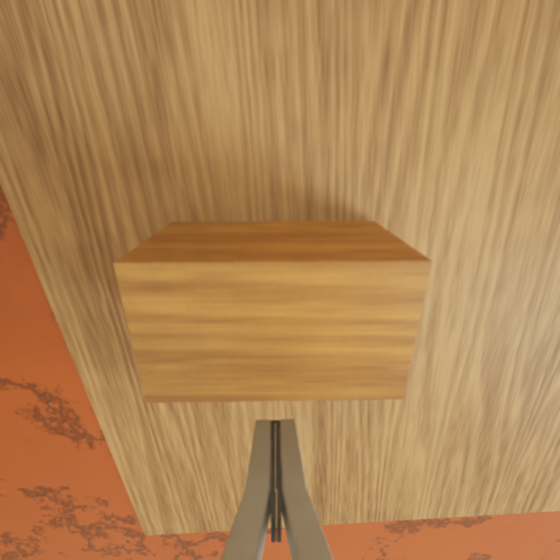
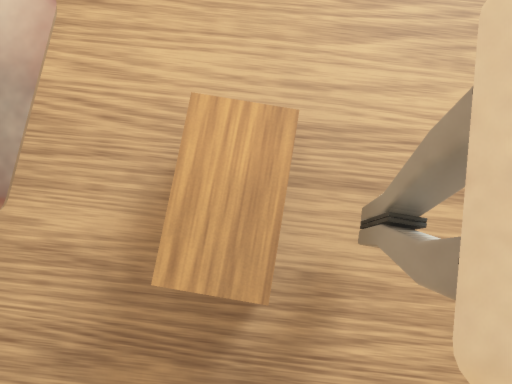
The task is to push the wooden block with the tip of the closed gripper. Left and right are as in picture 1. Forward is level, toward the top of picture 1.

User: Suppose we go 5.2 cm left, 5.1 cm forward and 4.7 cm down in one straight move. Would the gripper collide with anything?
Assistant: Yes
